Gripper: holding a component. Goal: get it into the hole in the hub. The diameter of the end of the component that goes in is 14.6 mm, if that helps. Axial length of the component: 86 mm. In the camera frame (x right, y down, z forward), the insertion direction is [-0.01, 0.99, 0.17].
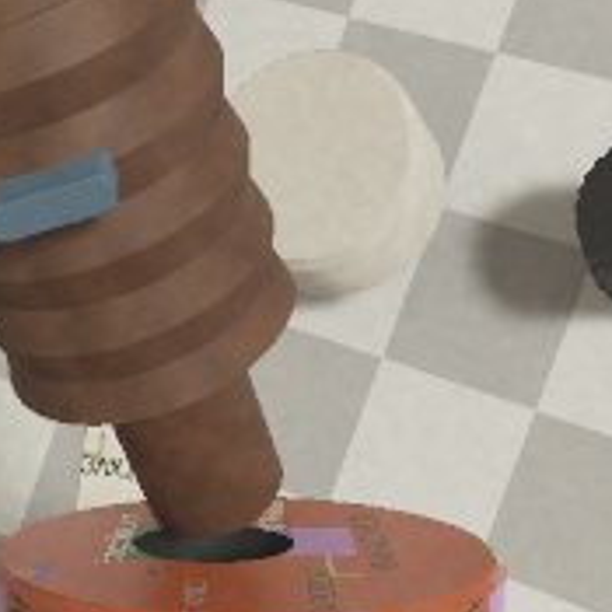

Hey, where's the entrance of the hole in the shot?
(213, 542)
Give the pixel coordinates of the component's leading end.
(217, 491)
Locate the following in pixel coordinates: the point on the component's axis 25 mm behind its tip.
(139, 299)
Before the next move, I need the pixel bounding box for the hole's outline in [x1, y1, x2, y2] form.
[133, 524, 293, 562]
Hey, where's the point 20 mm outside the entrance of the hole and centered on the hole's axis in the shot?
(215, 348)
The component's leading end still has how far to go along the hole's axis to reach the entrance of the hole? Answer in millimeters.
4.6 mm
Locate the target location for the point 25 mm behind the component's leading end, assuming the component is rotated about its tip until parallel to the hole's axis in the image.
(219, 251)
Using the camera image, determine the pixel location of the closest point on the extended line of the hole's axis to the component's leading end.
(214, 498)
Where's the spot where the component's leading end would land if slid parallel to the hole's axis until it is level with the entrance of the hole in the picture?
(217, 534)
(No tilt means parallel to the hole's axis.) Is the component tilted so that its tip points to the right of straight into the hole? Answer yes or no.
yes
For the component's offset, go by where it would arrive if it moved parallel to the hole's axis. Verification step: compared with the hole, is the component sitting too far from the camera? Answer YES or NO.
YES
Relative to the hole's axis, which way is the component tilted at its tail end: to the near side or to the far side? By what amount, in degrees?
30.6 deg to the near side
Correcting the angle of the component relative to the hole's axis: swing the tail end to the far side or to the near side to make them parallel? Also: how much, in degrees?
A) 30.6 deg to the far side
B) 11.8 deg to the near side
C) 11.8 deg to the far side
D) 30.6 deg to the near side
A
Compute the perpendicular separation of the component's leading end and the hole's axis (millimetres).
3.4
